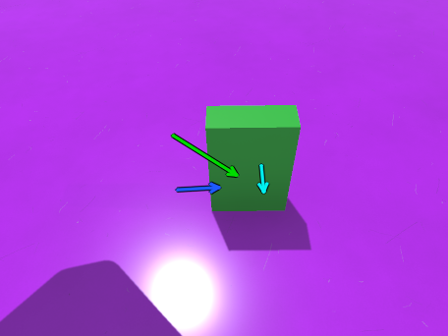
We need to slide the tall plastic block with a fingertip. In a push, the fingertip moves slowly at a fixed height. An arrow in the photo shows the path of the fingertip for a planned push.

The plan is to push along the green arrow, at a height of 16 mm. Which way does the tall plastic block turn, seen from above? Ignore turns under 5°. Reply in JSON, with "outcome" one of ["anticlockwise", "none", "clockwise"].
{"outcome": "anticlockwise"}
